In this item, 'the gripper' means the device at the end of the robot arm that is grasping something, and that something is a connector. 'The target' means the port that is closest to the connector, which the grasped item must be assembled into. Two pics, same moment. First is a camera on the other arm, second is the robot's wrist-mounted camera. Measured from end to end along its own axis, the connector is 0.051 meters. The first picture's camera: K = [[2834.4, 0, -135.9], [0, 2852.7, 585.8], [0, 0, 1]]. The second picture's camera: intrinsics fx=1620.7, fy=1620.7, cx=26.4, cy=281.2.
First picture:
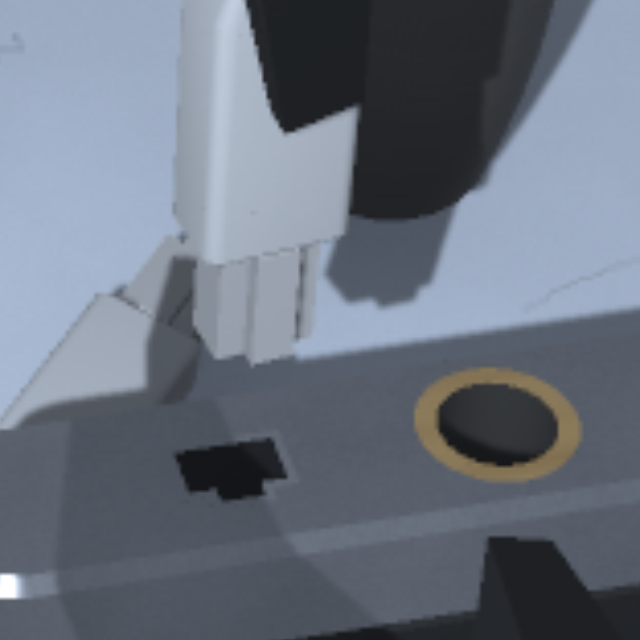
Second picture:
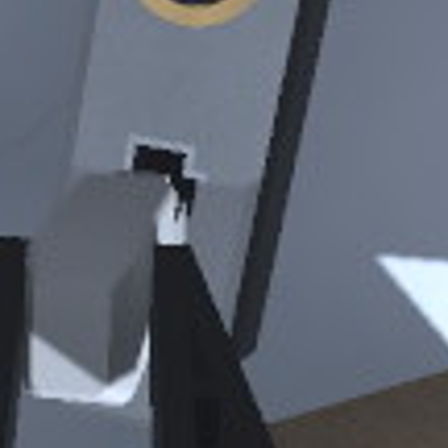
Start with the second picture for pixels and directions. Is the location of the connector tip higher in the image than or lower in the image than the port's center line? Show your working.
Tip at (141, 217), port at (153, 190)
Gap along the axis ≈ 20.5 mm
Pushed straight in, it lands at (155, 182)
Its miss has a component of 8.7 px up in the image
Scale that way ≈ 7.14 px/mm
Offset = 8.7 / 7.14 = 1.2 mm
Answer: higher
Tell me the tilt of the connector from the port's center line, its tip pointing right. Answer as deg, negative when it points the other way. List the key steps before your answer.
Tip at (141, 217)
50 mm back along its center line: (71, 336)
If it were straight, that would be at (91, 340)
The difference has a component of 20.6 px left
At about 10.39 px/mm, that's 20.6 / 10.39 = 2.0 mm
Its rear end leans asin(2.0 / 50) = 2° that way, so its tip points right
Answer: 2
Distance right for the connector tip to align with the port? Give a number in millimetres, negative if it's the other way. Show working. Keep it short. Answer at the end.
Tip at (141, 217), port at (153, 190)
Gap along the axis ≈ 20.5 mm
Pushed straight in, it lands at (155, 182)
Its miss has a component of 1.6 px right
Scale that way ≈ 7.3 px/mm
Offset = 1.6 / 7.3 = 0.2 mm
Answer: -0.2
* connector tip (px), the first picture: (252, 332)
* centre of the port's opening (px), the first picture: (230, 465)
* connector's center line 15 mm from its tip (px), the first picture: (259, 224)
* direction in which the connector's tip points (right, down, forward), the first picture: [0.04, 0.72, 0.70]
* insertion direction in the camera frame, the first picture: [0.03, 0.69, 0.72]
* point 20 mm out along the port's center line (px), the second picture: (139, 225)
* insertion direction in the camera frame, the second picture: [0.16, -0.27, 0.95]
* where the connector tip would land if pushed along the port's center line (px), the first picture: (240, 463)
